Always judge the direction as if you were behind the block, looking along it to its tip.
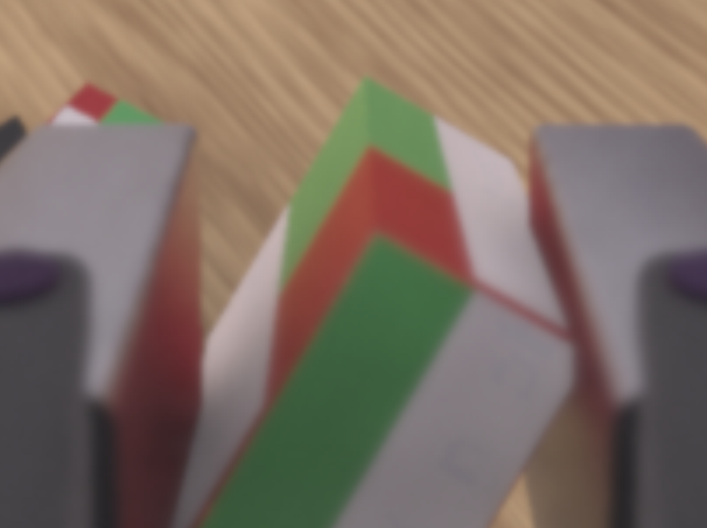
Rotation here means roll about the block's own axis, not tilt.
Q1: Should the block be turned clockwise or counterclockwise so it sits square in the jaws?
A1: Counterclockwise
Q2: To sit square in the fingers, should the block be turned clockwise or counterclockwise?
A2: Counterclockwise
